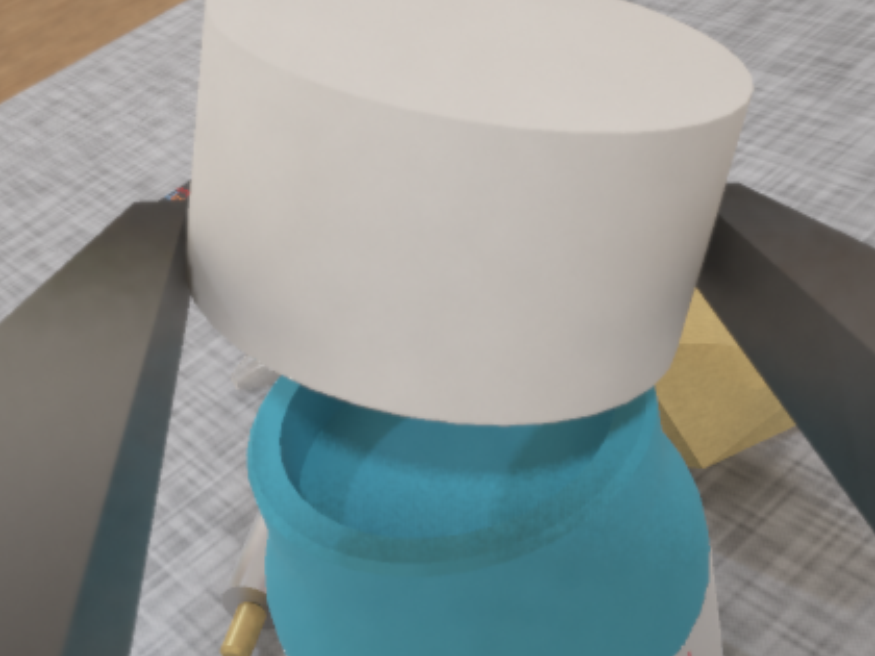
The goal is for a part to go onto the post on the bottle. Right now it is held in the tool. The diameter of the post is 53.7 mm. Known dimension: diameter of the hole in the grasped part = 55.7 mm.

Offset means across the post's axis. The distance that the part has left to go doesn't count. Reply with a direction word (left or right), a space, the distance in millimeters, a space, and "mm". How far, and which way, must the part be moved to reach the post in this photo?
left 2 mm
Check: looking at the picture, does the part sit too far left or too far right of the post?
Too far right
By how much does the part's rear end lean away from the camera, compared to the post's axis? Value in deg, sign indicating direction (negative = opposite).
7
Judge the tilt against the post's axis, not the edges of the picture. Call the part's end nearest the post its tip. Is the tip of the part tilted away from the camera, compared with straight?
No
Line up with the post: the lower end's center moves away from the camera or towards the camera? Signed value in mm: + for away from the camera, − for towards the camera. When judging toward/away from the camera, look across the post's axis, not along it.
0
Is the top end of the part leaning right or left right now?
Right
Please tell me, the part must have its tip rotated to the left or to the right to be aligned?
To the right.
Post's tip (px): (443, 408)
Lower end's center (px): (430, 286)
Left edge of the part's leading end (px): (184, 266)
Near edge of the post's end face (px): (480, 554)
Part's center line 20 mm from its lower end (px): (458, 131)
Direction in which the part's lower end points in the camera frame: [-0.12, 0.87, 0.47]
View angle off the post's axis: 49 degrees
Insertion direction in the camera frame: [0.25, 0.78, 0.58]
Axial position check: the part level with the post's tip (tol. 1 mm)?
No
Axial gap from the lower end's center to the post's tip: 20 mm
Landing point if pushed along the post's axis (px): (461, 405)
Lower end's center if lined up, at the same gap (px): (411, 289)
